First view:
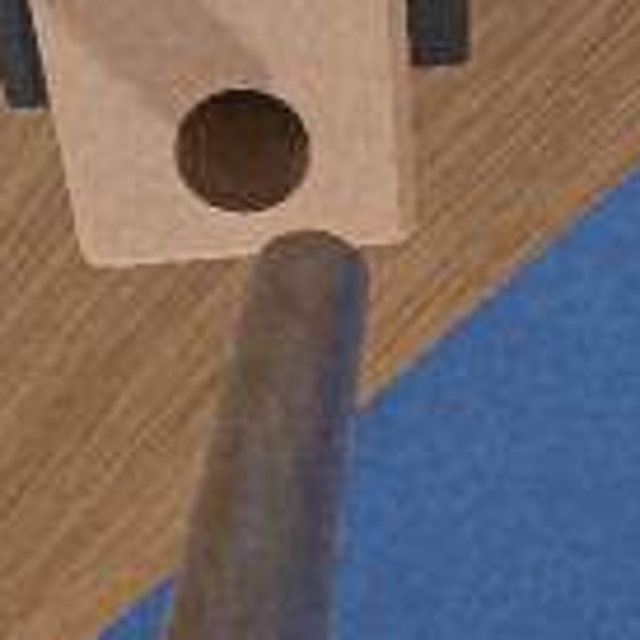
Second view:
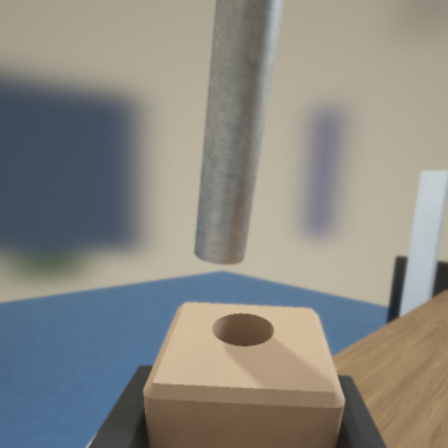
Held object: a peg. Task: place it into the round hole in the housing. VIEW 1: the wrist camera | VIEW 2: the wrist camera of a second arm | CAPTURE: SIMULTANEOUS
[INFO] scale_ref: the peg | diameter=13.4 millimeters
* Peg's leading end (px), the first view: [309, 281]
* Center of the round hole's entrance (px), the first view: [242, 152]
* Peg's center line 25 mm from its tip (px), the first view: [285, 419]
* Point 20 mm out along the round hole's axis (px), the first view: [236, 239]
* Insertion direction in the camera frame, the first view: [0.07, -0.57, 0.82]
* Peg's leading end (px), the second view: [219, 254]
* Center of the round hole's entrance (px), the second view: [243, 328]
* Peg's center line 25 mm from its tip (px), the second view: [231, 156]
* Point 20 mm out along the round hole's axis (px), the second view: [246, 258]
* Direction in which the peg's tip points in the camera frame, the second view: [-0.15, 0.89, 0.42]
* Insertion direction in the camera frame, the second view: [-0.04, 0.91, 0.41]
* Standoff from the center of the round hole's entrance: 17.8 mm
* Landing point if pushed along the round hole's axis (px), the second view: [218, 313]
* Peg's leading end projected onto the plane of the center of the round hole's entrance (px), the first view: [308, 202]
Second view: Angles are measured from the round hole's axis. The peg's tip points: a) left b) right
a
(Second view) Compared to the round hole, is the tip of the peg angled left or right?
Left.
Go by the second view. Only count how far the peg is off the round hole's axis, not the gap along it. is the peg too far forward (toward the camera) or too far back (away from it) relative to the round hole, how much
too far back, 7.9 mm
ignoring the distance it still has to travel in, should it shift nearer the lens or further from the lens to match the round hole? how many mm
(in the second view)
nearer the lens, 7.9 mm
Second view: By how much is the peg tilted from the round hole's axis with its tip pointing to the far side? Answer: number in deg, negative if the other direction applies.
1
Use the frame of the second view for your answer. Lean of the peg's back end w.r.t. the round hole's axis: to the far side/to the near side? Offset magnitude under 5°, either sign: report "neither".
neither
